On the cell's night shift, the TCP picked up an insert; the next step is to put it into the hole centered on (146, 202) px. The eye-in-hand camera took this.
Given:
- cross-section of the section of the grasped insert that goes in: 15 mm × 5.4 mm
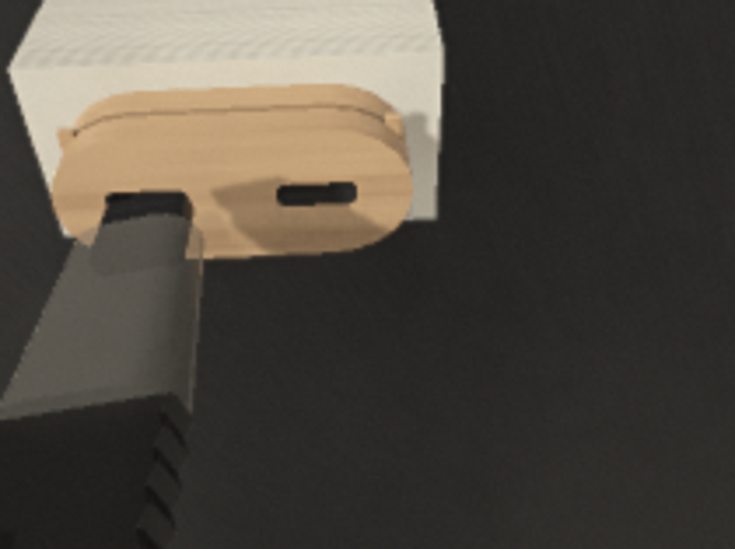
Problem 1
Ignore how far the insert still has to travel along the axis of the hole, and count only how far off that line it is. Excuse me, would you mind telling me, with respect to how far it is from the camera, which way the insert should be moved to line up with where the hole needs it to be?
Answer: Farther from the camera

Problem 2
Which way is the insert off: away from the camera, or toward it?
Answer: toward

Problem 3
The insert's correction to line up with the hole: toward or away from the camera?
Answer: Away

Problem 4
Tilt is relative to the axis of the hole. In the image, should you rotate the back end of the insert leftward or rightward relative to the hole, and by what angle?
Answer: Rightward, 2°

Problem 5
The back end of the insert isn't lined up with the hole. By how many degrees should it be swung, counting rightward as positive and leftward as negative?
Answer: +2°

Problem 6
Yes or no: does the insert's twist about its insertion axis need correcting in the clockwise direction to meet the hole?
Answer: Yes

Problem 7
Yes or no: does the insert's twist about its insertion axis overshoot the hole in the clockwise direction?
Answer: No
